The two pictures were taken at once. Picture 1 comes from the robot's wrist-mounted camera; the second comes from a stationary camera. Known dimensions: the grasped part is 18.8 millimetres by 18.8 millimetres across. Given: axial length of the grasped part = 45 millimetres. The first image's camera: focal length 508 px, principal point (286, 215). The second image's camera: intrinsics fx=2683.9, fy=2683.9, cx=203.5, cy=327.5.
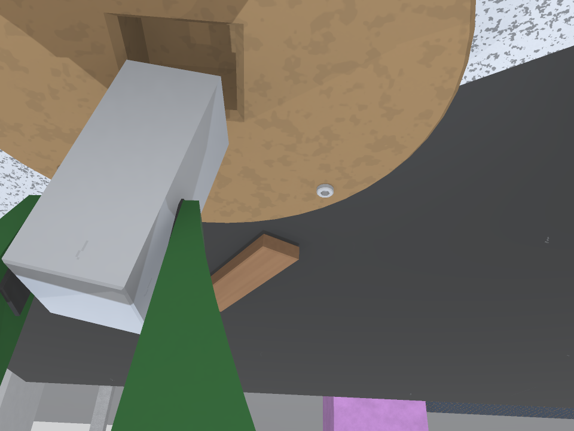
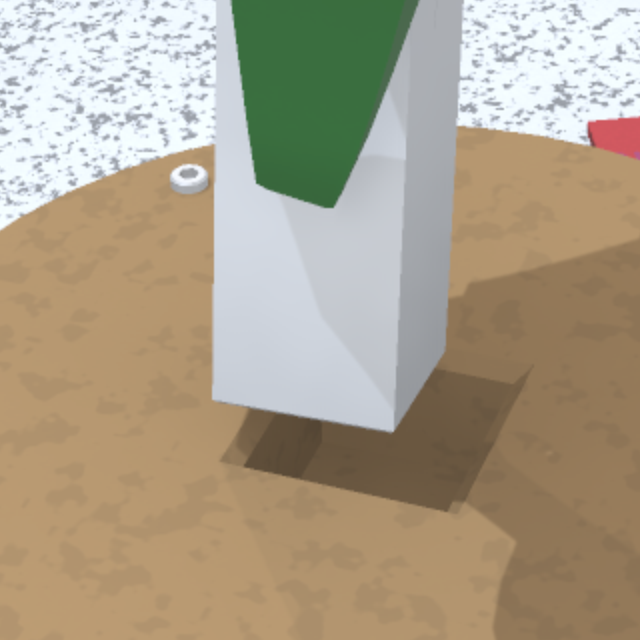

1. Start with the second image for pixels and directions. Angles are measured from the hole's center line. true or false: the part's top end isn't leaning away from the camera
false
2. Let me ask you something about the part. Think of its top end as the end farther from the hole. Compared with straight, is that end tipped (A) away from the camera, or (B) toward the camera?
A
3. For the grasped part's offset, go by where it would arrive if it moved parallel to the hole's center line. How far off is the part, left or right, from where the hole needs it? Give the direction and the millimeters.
4.8 mm left
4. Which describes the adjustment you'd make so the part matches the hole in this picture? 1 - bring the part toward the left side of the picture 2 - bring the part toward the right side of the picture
2
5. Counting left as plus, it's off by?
4.8 mm
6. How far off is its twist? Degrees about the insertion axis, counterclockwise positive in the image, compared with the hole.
+3
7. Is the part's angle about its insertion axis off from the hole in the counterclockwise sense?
Yes.
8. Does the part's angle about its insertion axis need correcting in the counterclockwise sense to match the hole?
No.
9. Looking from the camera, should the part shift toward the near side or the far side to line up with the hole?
Near side
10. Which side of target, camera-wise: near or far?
Far.
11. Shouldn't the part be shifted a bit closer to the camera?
Yes
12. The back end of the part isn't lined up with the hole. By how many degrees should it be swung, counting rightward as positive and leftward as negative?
-3°
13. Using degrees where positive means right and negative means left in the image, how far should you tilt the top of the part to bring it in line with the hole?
-3°
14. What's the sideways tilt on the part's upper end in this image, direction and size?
Right, 3°
